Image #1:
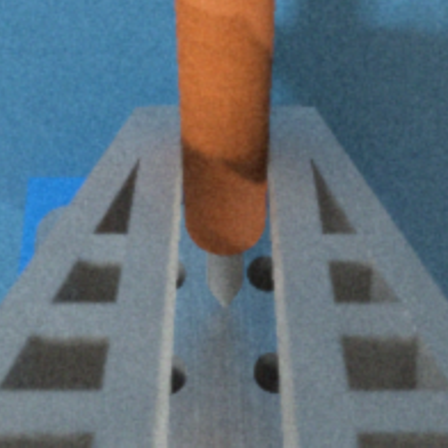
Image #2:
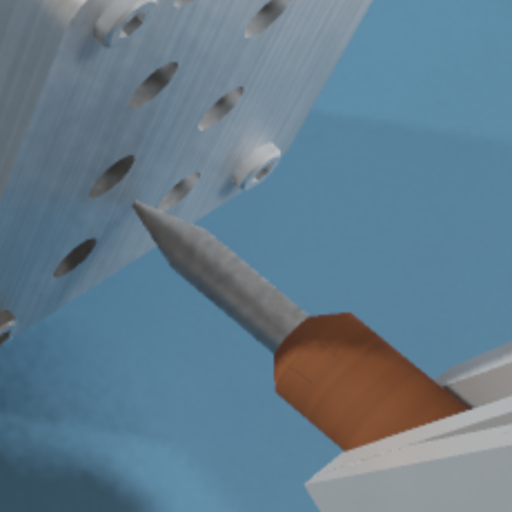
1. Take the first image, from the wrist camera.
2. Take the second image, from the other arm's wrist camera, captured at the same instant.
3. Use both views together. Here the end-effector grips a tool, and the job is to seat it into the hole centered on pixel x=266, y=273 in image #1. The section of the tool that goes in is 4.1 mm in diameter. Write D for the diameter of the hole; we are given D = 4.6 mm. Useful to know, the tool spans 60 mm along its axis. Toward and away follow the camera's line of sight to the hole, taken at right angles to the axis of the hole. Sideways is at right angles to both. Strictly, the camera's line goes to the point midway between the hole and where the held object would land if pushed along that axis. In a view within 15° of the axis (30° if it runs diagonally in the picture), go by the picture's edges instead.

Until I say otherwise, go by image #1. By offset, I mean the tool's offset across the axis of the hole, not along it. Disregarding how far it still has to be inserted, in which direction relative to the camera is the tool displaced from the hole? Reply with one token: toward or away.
toward
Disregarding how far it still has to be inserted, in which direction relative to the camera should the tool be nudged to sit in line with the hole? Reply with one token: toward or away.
away
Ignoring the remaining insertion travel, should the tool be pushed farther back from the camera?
Yes.
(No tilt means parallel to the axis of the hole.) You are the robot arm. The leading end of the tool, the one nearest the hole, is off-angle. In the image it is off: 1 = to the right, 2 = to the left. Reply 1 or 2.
1
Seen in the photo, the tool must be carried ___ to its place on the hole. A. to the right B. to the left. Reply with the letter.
A
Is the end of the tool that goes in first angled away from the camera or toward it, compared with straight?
away
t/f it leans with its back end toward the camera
true
